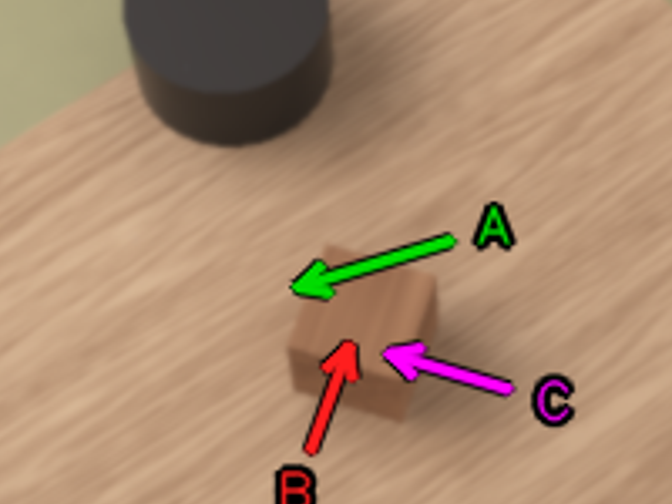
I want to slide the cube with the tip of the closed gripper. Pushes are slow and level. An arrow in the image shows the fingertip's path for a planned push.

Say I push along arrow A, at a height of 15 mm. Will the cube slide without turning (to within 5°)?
No
